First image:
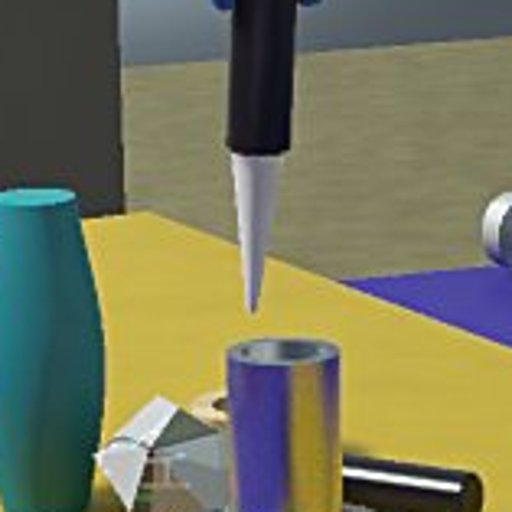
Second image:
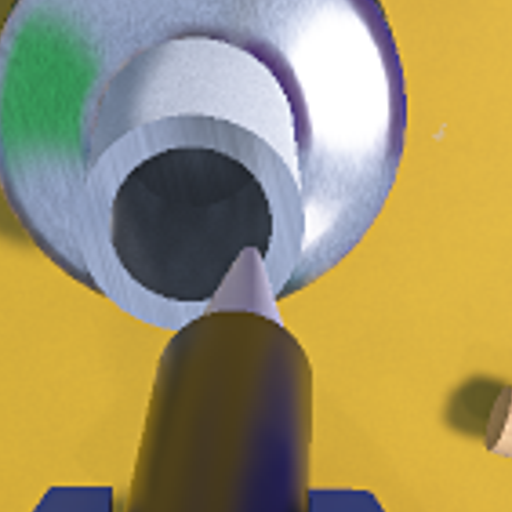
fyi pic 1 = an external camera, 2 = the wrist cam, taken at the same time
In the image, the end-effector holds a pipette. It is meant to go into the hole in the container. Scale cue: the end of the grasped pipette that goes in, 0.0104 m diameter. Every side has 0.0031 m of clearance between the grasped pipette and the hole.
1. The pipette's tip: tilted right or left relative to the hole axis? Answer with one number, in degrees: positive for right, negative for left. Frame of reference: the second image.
3
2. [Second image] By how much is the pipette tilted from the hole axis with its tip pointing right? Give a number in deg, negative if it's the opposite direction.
3
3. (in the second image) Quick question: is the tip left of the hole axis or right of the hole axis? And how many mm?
Right, 5.9 mm
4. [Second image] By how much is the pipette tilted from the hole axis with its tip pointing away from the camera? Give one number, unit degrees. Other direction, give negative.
1
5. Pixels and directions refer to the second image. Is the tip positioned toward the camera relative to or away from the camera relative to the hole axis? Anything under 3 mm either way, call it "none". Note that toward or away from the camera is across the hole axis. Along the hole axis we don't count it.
none
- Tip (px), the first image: (252, 311)
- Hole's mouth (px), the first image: (282, 350)
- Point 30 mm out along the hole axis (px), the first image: (279, 203)
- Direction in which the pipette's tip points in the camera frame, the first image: [-0.02, 0.96, 0.29]
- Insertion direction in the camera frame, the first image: [0.04, 0.96, 0.29]
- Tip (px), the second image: (250, 257)
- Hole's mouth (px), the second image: (190, 225)
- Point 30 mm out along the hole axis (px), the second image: (186, 333)
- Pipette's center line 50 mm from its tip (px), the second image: (223, 469)
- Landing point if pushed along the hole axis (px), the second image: (248, 229)
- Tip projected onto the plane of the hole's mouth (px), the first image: (253, 352)
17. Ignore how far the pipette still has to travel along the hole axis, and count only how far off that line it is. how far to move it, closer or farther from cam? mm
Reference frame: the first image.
farther, 0.7 mm
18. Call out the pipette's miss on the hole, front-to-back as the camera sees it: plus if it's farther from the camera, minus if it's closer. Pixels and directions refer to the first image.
-0.7 mm
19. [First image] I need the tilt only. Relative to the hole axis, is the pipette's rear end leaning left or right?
Right
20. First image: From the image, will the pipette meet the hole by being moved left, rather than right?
No
